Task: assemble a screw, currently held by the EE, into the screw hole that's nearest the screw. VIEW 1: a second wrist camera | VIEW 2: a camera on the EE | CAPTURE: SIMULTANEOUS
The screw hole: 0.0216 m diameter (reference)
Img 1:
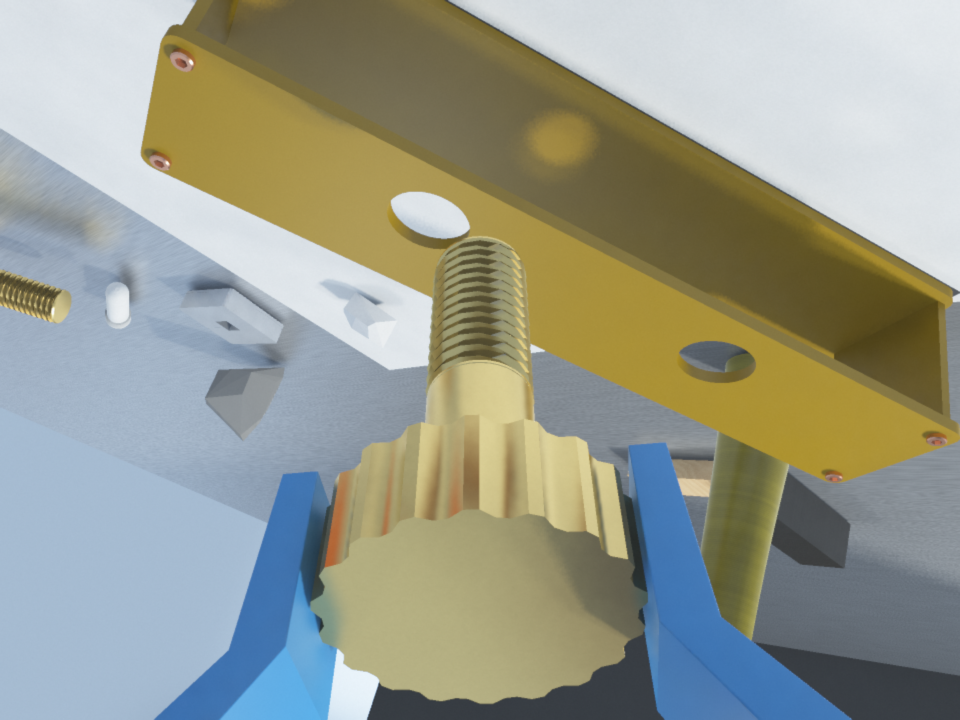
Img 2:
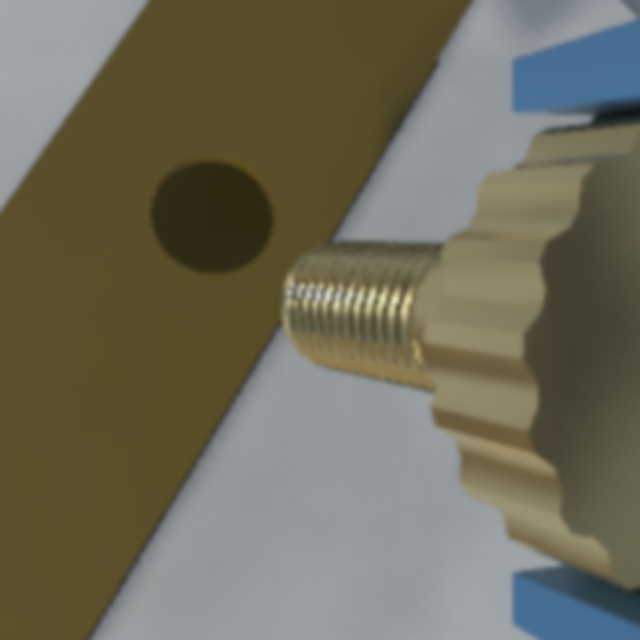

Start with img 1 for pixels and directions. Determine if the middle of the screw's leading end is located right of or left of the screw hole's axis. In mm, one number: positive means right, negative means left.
15.0

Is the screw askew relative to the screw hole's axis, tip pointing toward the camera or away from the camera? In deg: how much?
away, 21°

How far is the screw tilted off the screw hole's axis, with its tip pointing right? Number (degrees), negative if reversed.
-8

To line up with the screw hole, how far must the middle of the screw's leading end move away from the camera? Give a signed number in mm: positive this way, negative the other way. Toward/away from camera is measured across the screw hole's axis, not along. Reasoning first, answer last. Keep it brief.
Img 1: tip at (479, 272), screw hole at (428, 221)
Img 2: tip at (337, 304), screw hole at (213, 213)
Let g be the gap along the axis, d the offset away from img 1's camera, and s the offset to the right in img 1
s ≈ 15.0 mm
In img 1 it looks 6.6 mm out along the axis: 0.79 g + 0.61 d - 0.03 s = 6.6
In img 2 it looks 21.4 mm across the axis (right is positive): -1.0 d - 0.09 s = 21.4
Solving: g = 26.5 mm, d = -22.8 mm
=> 22.8
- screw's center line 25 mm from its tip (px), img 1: (479, 346)
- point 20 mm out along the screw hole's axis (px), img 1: (407, 284)
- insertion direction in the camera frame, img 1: [0.23, -0.84, 0.50]
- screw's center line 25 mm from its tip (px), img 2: (418, 314)
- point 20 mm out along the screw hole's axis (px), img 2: (221, 179)
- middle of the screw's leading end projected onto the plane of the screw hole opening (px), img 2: (313, 335)
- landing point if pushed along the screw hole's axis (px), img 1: (505, 182)

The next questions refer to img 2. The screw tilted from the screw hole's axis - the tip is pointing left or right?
left

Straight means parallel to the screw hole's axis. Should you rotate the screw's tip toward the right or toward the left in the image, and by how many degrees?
Toward the right, 17°

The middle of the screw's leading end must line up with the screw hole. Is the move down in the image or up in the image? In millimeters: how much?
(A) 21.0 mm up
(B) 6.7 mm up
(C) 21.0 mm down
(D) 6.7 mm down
A

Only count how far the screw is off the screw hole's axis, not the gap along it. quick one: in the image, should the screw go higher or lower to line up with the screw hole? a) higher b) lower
a
